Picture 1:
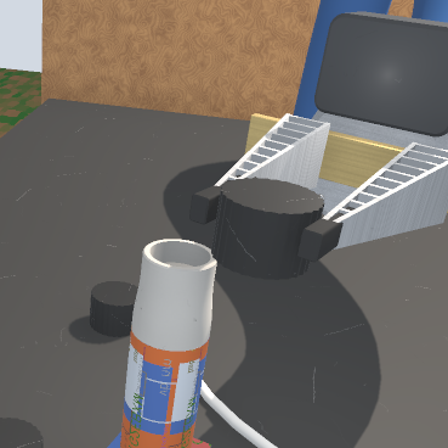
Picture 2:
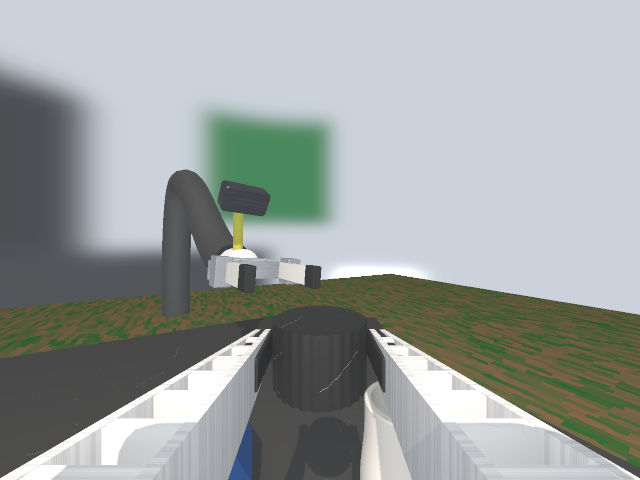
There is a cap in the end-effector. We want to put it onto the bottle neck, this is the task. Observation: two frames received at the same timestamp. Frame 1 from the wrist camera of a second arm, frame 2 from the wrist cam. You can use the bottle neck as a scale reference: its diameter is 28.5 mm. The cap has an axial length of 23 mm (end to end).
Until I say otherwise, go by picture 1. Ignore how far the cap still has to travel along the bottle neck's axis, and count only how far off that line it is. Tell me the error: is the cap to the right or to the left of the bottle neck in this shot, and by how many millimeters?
To the right, 28.8 millimeters

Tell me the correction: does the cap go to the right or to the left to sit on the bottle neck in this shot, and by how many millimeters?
To the left, 28.8 millimeters

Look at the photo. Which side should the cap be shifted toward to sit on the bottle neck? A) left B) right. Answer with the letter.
A

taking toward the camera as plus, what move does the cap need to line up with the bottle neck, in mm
-12.7 mm

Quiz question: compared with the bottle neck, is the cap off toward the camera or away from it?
Toward it
